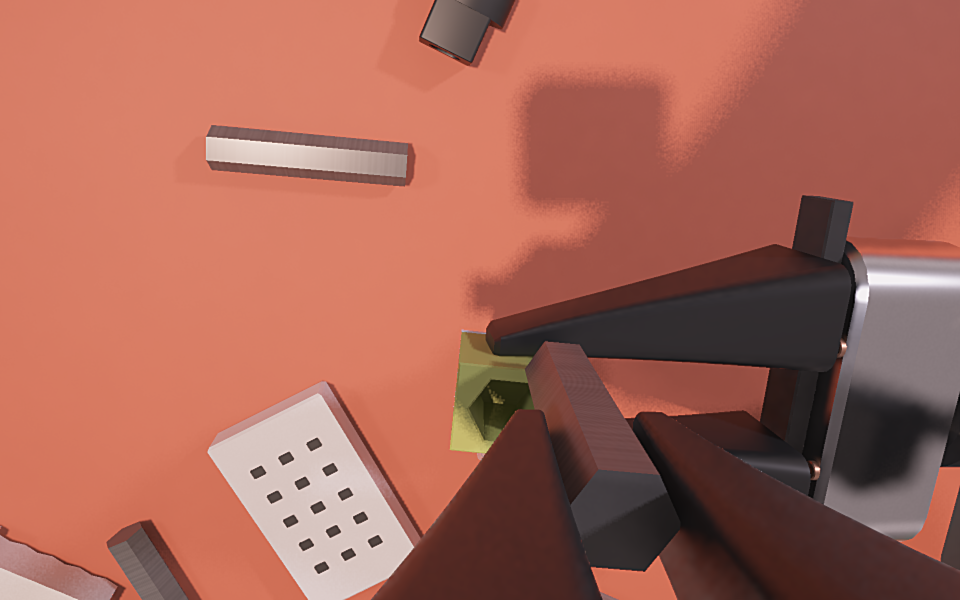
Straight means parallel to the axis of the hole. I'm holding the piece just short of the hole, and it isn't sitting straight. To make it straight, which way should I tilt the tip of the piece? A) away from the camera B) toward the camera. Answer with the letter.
B
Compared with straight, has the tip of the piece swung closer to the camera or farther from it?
farther
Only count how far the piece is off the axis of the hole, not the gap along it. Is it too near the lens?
Yes
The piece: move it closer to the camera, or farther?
Farther
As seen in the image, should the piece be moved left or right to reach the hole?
Left
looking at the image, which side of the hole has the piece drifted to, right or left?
right
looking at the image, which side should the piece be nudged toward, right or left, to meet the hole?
left
